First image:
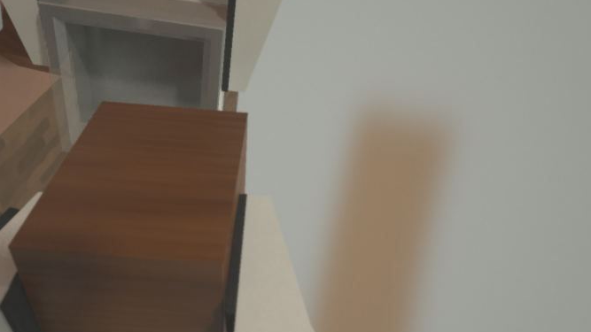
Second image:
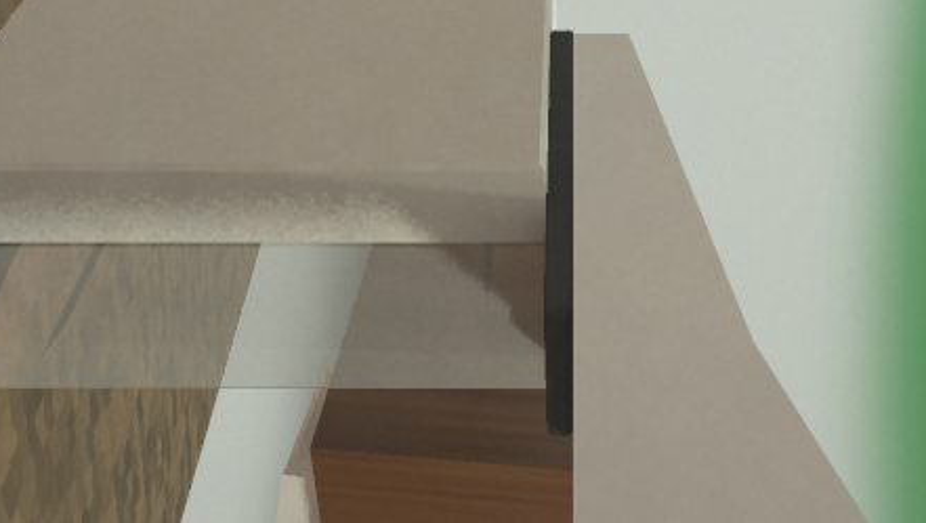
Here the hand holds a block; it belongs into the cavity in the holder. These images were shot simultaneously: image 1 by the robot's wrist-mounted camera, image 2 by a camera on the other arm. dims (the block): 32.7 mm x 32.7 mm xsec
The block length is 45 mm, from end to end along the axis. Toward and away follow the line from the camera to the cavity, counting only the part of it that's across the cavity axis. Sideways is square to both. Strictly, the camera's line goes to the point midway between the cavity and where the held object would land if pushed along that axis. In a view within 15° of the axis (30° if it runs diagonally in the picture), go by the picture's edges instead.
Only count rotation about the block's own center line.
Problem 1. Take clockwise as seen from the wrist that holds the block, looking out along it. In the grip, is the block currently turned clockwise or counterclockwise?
clockwise
